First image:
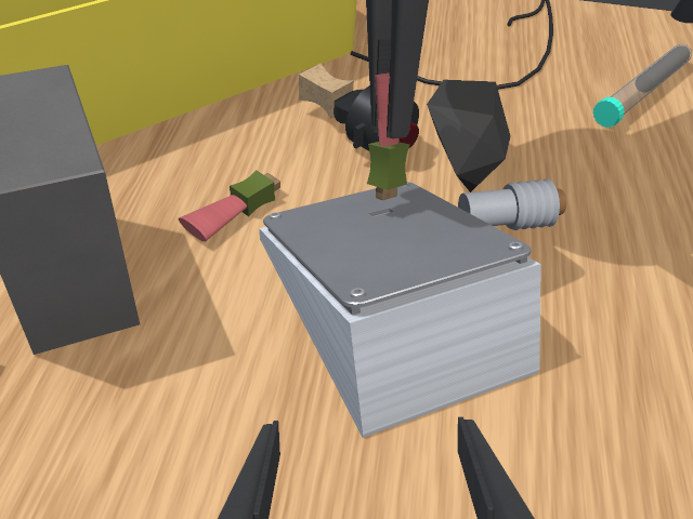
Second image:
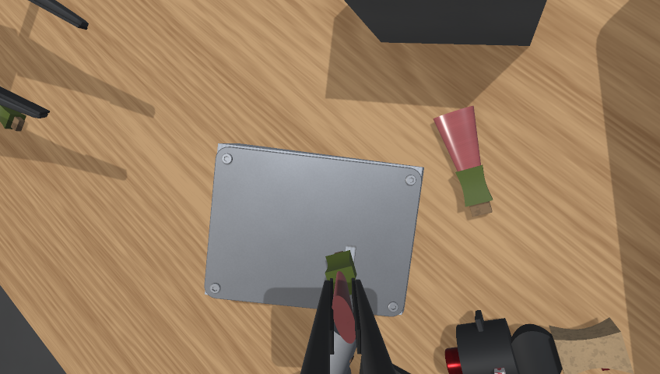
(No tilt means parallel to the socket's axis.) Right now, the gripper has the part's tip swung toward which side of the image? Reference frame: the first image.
Left
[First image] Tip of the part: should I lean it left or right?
Right.
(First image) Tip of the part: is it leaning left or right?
Left.
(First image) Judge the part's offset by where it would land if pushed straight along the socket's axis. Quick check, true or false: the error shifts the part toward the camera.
True
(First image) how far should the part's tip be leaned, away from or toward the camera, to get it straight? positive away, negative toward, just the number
+2.8°
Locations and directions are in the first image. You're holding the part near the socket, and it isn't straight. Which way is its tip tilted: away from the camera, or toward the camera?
toward
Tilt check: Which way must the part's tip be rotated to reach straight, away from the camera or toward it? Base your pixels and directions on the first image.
The tip must be rotated 2.8° away from the camera.
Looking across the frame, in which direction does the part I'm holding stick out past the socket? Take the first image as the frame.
To the right.
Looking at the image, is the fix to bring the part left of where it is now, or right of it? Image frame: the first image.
The fix is to bring it left.
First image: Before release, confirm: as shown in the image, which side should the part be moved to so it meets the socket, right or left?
Left
